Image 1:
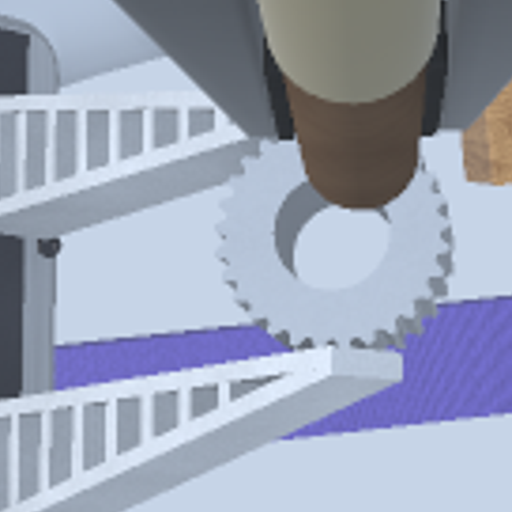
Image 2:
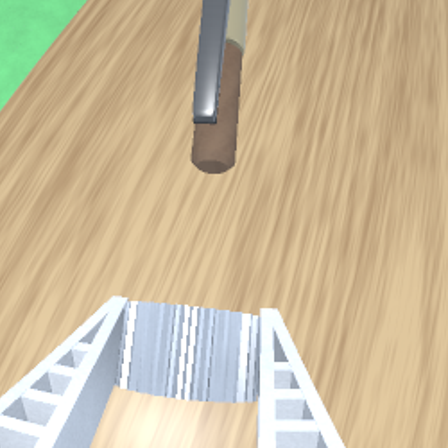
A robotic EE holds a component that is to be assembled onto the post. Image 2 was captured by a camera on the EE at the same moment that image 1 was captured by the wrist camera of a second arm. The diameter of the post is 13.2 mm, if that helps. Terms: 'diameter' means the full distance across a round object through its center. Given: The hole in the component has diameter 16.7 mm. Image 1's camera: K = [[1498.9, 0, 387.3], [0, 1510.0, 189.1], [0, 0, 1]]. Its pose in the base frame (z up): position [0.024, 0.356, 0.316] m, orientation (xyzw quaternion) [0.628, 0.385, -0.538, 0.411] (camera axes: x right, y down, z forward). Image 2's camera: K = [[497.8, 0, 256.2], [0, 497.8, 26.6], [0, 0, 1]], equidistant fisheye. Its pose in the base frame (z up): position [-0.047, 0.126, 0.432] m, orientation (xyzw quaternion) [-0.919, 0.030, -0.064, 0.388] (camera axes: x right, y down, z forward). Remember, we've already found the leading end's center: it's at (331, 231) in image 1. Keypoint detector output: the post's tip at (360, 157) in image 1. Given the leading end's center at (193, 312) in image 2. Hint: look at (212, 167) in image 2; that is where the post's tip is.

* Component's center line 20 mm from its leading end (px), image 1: (345, 254)
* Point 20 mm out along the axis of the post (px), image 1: (363, 197)
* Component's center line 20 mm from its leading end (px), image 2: (186, 389)
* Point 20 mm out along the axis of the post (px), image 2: (206, 231)
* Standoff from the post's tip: 44.2 mm
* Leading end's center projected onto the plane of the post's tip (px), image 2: (207, 159)
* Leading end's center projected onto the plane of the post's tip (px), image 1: (317, 150)

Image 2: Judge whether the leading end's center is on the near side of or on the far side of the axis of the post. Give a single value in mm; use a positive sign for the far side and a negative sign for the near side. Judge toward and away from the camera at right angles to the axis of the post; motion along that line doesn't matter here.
-4.7

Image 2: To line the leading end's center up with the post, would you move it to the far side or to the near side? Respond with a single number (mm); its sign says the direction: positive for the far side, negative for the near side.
4.7

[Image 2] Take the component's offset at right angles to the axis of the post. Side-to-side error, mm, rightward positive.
-1.5 mm

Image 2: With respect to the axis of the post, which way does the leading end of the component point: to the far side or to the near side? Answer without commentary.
Near side

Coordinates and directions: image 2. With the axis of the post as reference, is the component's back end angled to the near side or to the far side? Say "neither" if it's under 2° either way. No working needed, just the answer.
Far side
